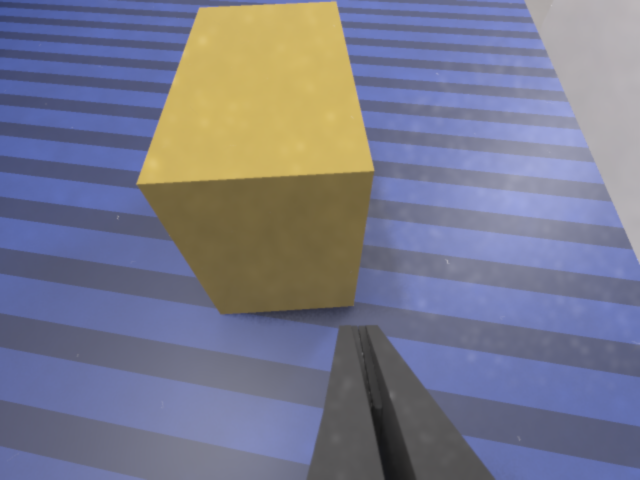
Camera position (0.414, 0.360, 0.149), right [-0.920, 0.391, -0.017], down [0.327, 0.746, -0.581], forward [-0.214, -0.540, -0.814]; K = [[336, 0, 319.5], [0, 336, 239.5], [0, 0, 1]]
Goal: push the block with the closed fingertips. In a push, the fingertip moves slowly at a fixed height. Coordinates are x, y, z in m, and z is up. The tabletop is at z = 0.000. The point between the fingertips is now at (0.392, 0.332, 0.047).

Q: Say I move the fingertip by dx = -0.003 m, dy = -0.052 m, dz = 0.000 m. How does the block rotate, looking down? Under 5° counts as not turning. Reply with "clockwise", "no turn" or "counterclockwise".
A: no turn

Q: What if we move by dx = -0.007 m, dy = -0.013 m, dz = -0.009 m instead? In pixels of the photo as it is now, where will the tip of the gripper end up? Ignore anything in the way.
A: (355, 307)

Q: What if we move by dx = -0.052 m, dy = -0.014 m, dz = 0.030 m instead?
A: (506, 192)

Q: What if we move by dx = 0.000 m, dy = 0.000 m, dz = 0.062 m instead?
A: (387, 207)

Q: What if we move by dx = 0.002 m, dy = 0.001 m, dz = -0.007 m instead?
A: (352, 351)

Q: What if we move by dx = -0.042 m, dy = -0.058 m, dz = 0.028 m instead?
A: (394, 123)

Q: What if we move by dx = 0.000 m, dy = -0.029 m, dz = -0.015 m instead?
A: (321, 287)

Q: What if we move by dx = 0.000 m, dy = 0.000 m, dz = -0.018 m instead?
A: (353, 358)
